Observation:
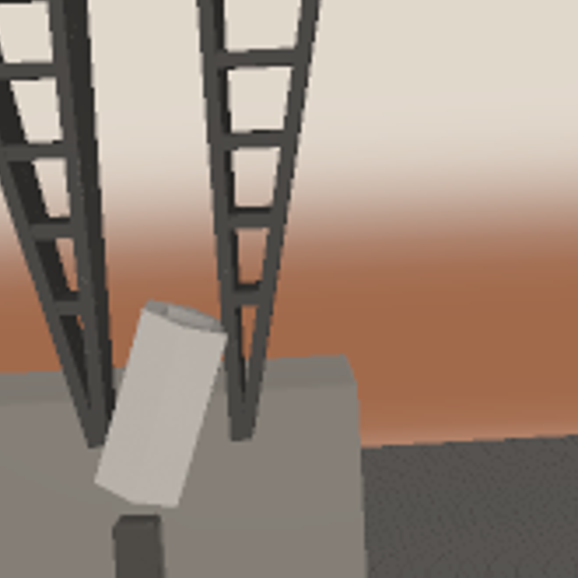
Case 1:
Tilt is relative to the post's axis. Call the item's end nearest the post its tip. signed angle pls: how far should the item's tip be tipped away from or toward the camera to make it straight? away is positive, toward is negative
-8°
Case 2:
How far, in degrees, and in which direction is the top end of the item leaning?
19° to the right
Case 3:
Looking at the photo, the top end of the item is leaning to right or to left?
right
